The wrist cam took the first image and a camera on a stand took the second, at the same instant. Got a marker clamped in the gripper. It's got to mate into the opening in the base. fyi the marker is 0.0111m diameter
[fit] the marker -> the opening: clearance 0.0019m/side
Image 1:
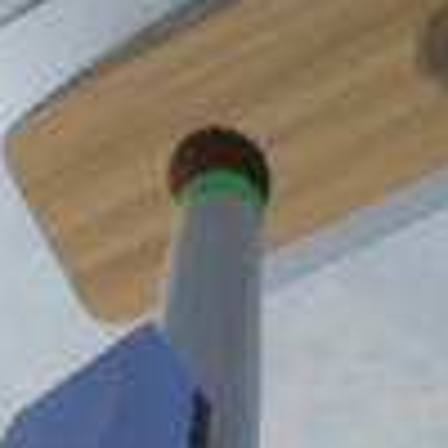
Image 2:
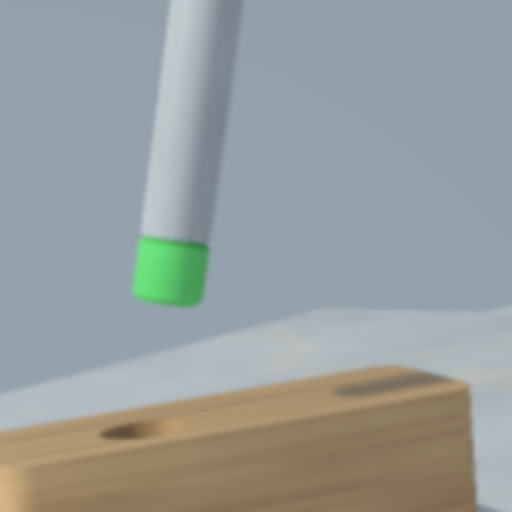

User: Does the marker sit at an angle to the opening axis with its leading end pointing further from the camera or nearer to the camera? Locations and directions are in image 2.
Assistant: nearer

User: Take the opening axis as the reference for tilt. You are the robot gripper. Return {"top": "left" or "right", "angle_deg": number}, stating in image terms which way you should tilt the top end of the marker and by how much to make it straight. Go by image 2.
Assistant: {"top": "left", "angle_deg": 13}

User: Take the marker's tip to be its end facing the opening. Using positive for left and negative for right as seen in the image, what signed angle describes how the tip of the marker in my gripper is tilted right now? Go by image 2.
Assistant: 13°

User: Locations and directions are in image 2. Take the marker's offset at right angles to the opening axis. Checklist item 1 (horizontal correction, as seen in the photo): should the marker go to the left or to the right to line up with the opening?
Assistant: Left

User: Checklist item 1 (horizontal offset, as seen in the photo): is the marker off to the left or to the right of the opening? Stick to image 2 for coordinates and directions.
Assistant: Right

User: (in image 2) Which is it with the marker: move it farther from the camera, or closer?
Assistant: Move it closer to the camera, 2 mm.

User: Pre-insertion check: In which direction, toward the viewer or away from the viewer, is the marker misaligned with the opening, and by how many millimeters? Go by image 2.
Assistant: Away from the viewer, 2 mm
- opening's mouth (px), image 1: (219, 178)
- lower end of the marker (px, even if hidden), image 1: (220, 212)
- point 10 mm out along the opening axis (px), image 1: (201, 203)
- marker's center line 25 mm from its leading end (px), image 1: (213, 274)
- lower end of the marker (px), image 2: (167, 302)
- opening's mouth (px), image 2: (145, 429)
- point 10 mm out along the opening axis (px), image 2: (138, 368)
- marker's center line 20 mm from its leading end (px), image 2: (184, 174)
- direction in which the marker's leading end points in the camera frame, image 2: [-0.11, 0.96, 0.27]
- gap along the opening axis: 20 mm
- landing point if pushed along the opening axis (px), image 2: (178, 424)
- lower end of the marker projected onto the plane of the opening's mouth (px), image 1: (254, 162)

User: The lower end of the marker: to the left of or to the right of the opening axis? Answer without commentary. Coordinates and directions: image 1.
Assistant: right

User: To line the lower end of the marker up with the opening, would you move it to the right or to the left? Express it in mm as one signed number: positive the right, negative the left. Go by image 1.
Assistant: -5
